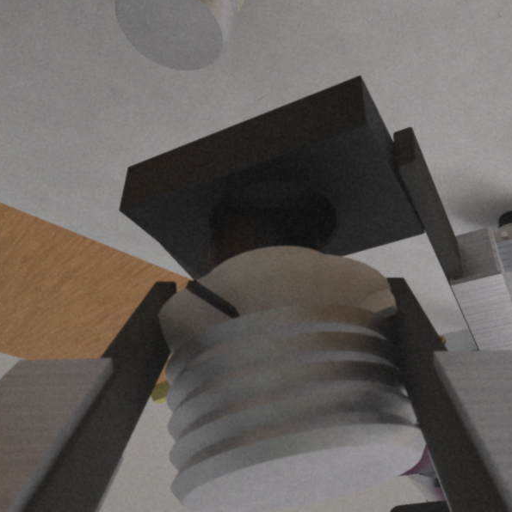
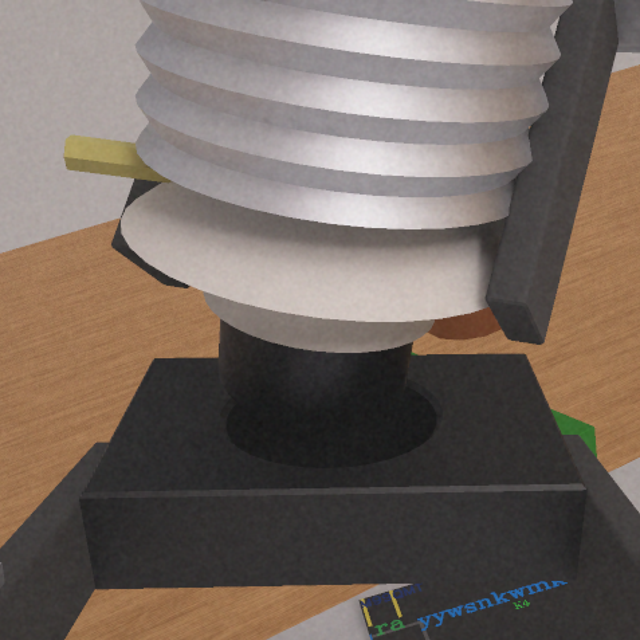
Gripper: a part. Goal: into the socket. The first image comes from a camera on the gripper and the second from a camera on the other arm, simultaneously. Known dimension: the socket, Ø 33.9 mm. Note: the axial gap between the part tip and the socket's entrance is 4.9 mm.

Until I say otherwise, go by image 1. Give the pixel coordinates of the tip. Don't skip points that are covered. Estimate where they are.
(262, 240)
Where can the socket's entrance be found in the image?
(274, 224)
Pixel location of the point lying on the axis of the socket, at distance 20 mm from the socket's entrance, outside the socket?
(274, 287)
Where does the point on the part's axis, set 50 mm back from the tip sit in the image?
(294, 422)
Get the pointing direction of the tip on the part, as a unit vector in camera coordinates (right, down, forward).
[-0.18, -0.82, 0.54]
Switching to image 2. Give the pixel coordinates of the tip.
(311, 381)
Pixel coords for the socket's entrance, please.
(331, 411)
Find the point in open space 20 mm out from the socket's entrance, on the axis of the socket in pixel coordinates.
(327, 293)
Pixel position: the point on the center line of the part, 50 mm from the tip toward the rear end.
(349, 49)
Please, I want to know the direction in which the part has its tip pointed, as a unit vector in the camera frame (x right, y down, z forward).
[-0.14, 0.86, 0.50]
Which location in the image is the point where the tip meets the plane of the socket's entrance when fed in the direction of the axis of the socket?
(313, 409)
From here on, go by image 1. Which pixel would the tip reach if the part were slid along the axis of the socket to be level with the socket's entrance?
(263, 225)
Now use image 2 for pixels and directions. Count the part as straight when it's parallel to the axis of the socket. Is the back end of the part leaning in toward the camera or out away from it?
toward
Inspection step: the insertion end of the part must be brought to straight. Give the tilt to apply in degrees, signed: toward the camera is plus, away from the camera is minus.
5°
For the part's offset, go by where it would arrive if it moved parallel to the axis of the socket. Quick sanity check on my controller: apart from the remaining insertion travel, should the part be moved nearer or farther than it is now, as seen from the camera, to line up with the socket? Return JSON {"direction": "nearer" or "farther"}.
{"direction": "nearer"}
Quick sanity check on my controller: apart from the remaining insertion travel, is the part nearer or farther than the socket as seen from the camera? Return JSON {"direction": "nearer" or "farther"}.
{"direction": "farther"}
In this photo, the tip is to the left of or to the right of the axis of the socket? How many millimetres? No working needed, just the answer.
Left, 3.0 mm
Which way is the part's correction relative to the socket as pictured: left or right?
Right
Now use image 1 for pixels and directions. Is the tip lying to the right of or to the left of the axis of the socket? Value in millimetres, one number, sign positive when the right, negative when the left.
-3.2
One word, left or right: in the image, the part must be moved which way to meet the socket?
right
